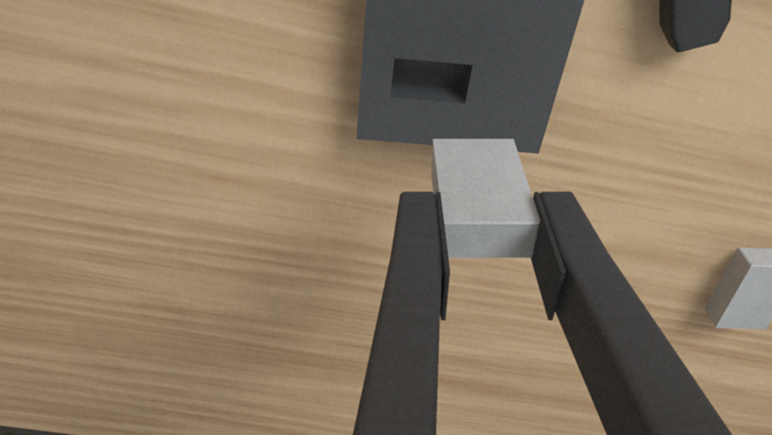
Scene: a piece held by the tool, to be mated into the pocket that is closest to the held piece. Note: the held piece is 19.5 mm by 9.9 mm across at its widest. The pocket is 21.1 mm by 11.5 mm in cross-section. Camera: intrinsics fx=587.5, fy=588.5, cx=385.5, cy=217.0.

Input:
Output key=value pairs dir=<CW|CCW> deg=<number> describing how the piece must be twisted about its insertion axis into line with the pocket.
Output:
dir=CW deg=5
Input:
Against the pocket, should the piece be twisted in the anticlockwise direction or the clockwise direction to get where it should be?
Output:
clockwise
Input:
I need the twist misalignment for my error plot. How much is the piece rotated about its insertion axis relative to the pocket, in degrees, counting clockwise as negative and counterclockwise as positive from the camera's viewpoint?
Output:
5°
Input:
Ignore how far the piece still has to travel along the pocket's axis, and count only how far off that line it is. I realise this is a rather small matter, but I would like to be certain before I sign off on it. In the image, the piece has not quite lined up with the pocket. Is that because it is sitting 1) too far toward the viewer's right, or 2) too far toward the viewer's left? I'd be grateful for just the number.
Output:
1
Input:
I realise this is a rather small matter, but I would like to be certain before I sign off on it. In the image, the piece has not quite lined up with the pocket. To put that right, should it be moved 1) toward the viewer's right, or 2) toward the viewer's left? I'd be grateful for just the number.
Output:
2
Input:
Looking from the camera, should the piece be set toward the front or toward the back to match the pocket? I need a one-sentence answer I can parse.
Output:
It should be set toward the front.
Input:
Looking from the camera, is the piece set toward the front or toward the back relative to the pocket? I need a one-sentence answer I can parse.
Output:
It is set toward the back.
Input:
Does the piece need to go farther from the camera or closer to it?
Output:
Closer to the camera, by 9.8 mm.
